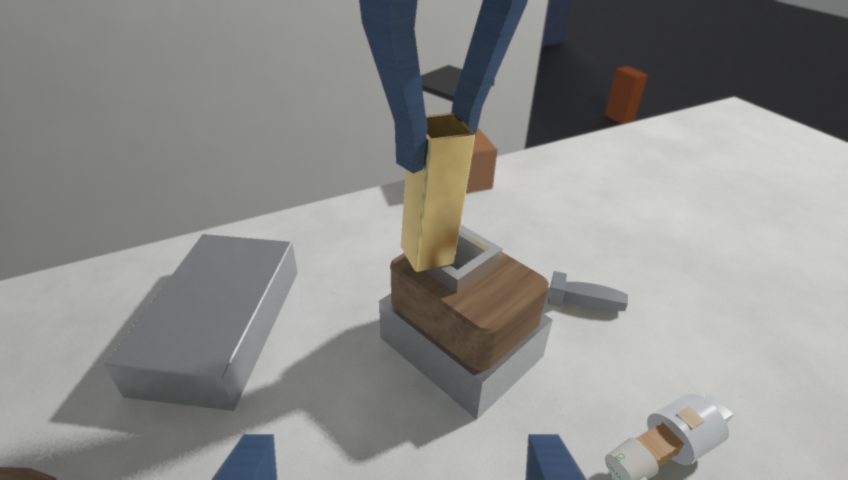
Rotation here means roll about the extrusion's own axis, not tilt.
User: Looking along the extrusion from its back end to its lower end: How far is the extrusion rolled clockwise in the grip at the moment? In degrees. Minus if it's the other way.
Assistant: 21.0
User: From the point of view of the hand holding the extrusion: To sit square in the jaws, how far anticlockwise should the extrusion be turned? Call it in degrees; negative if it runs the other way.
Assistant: 21.0
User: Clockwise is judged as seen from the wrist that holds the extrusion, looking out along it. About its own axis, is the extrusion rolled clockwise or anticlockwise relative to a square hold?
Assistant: clockwise
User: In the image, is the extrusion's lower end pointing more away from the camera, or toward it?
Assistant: away
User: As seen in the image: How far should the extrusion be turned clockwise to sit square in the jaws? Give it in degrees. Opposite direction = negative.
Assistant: -21.0
